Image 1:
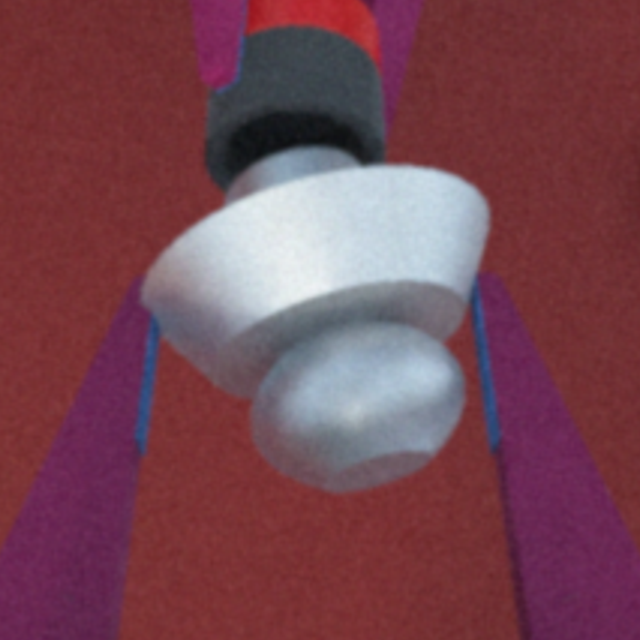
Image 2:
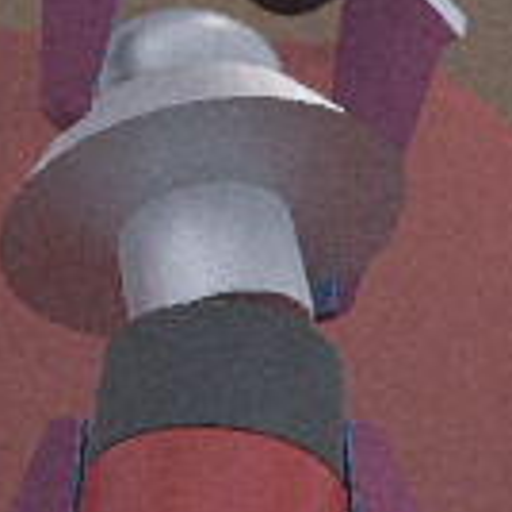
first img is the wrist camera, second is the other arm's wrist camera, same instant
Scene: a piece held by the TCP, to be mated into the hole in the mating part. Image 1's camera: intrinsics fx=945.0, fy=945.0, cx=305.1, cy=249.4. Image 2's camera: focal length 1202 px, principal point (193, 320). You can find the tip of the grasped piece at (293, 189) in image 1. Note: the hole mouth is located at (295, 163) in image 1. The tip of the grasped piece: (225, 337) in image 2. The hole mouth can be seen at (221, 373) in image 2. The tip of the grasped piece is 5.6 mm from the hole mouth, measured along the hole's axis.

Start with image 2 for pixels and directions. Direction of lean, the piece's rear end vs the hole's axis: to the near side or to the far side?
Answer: near side
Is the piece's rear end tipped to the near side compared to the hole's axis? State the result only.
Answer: yes
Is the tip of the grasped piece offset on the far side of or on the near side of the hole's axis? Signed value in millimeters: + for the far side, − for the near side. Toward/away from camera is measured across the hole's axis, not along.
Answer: 0.1
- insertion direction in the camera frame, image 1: [0.00, -0.83, 0.56]
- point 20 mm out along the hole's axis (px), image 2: (230, 250)
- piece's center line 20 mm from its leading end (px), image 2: (199, 210)
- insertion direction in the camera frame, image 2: [-0.07, 0.80, -0.59]
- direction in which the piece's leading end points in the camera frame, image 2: [0.17, 0.85, -0.49]
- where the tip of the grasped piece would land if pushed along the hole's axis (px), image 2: (223, 373)
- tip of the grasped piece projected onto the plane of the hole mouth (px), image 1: (293, 163)
